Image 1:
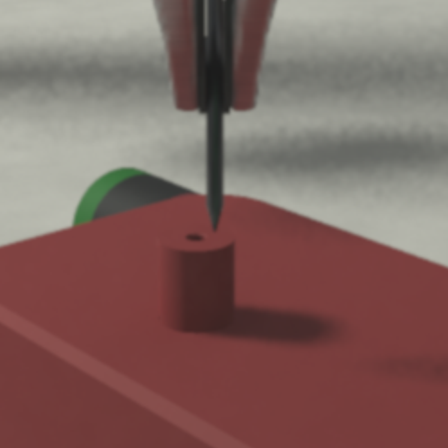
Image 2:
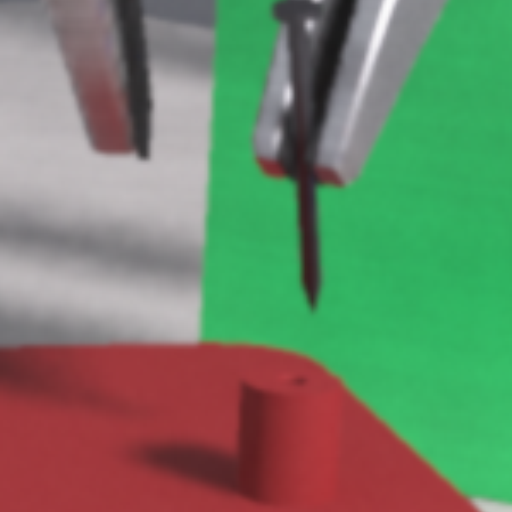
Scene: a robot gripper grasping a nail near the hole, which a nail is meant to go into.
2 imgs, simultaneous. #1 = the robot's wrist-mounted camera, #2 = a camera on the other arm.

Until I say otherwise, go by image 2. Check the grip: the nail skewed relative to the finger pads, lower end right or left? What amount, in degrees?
0°

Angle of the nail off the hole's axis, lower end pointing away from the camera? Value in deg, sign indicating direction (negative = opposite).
14

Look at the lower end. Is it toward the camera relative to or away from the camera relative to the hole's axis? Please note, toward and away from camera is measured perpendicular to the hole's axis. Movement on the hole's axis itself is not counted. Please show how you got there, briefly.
Image 2: lower end at (313, 312), hole at (292, 379)
Image 1: lower end at (214, 231), hole at (196, 237)
Let g be the gap along the axis, d the offset away from image 2's camera, and s the offset to the right in image 2
s ≈ 1.7 mm
In image 2 it looks 6.9 mm out along the axis: 0.96 g + 0.27 d = 6.9
In image 1 it looks 0.6 mm out along the axis: 0.94 g - 0.32 d - 0.13 s = 0.6
Solving: g = 4.3 mm, d = 10.2 mm
Answer: Away
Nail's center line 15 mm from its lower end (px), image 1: (214, 109)
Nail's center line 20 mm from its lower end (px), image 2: (303, 133)
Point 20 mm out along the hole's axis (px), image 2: (305, 179)
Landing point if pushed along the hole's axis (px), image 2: (310, 354)
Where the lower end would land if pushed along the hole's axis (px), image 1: (214, 265)

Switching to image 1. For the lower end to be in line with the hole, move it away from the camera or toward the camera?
Away

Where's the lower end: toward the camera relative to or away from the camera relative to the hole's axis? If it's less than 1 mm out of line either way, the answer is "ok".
Toward
